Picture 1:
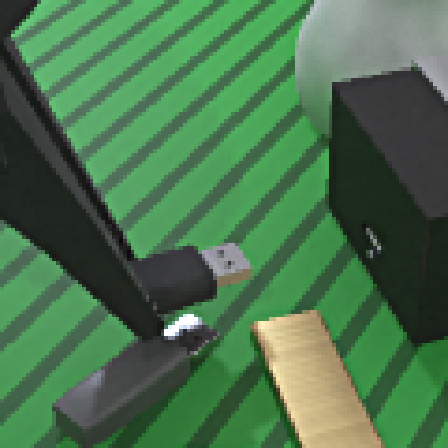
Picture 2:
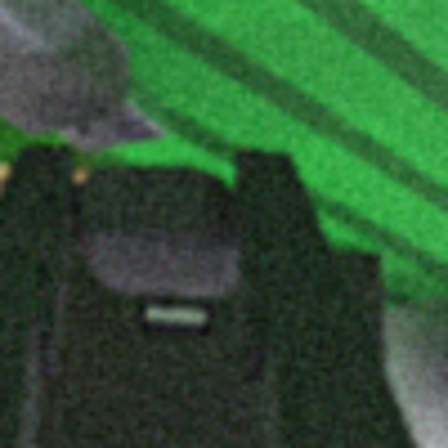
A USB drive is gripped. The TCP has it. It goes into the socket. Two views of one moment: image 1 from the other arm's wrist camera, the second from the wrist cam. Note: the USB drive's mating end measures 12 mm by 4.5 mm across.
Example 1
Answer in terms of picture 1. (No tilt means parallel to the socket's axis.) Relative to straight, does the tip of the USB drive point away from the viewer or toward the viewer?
away
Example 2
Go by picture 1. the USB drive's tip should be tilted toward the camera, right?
yes
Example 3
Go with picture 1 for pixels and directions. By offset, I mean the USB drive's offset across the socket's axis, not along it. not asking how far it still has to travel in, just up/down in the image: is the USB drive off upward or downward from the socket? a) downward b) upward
b
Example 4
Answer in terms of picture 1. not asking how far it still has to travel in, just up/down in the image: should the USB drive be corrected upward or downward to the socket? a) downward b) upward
a
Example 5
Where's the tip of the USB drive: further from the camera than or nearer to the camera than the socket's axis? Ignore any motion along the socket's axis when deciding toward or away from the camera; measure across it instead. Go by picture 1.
Nearer
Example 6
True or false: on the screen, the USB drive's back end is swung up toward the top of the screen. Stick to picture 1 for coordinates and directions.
False
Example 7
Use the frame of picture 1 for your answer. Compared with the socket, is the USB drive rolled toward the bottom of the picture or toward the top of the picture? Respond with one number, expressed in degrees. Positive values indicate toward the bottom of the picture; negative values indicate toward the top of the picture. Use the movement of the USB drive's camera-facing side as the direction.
-2
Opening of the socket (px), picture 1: (371, 239)
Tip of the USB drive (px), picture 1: (243, 259)
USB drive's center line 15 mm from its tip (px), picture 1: (193, 274)
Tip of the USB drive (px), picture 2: (182, 275)
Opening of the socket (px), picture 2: (176, 319)
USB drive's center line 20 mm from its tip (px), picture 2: (162, 237)
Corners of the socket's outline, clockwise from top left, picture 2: (139, 301), (214, 306), (213, 337), (137, 332)
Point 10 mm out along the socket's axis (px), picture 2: (177, 304)
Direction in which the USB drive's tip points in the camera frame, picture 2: [0.18, 0.38, 0.91]
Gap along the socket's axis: 39.4 mm
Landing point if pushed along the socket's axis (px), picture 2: (174, 342)
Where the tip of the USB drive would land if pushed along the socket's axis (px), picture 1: (372, 229)
